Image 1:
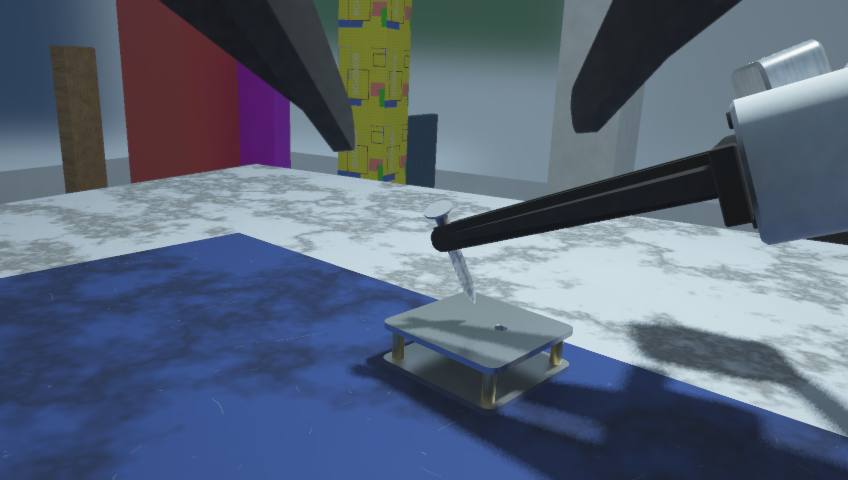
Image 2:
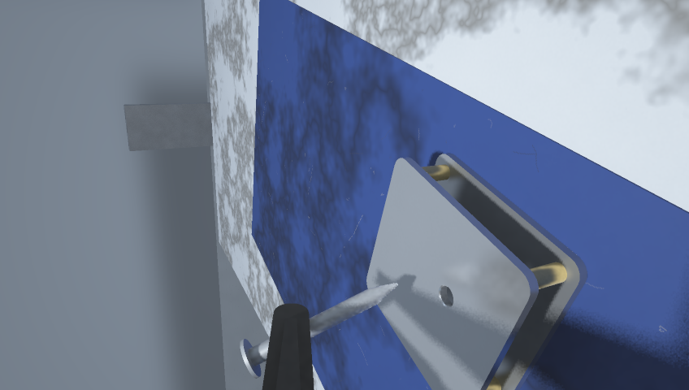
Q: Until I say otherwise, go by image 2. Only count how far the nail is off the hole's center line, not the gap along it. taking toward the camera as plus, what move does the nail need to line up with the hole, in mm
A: +9.6 mm
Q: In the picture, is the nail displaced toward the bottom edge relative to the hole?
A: No
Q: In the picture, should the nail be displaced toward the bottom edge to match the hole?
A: Yes
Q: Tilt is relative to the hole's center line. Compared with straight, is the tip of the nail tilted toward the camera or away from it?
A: The tip is tilted 25° toward the camera.
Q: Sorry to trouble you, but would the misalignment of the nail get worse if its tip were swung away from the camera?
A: No
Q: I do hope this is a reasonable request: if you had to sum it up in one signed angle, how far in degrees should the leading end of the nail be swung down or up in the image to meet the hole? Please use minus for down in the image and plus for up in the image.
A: -12°
